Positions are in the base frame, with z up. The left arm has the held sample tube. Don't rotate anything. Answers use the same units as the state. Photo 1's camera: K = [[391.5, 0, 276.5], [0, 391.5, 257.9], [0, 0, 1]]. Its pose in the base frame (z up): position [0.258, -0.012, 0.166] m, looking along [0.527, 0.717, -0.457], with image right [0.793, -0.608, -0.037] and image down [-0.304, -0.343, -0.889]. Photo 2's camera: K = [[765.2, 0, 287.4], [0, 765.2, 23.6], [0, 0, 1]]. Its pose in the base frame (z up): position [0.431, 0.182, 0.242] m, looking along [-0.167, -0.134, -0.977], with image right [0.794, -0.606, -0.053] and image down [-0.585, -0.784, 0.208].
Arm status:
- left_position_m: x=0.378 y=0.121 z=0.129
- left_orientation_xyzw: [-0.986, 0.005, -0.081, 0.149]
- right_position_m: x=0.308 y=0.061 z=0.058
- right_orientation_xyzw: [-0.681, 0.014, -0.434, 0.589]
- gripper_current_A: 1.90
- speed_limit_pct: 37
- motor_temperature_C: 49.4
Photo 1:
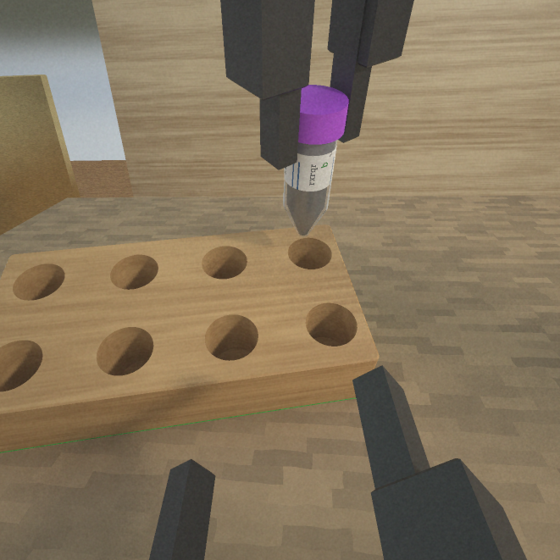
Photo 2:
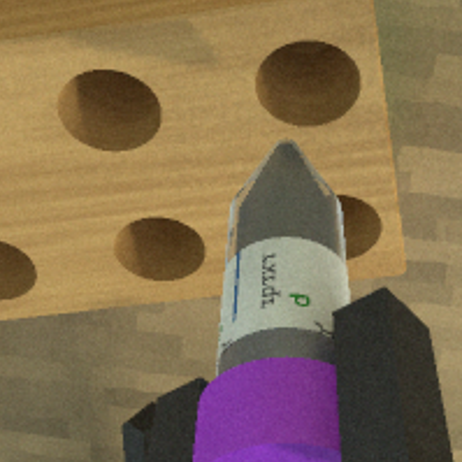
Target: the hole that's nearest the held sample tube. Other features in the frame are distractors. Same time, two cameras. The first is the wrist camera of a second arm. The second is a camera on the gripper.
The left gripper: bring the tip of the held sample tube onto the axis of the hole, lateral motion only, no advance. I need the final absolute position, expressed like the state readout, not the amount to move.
x=0.385 y=0.120 z=0.130
